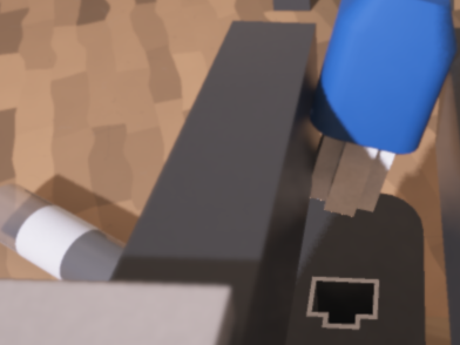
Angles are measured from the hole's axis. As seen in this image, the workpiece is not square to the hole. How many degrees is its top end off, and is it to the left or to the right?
16 degrees, to the right
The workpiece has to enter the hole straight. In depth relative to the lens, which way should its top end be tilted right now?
Toward the lens
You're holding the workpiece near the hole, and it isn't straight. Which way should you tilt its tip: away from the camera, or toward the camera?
away
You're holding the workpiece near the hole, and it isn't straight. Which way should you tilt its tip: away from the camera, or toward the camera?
away
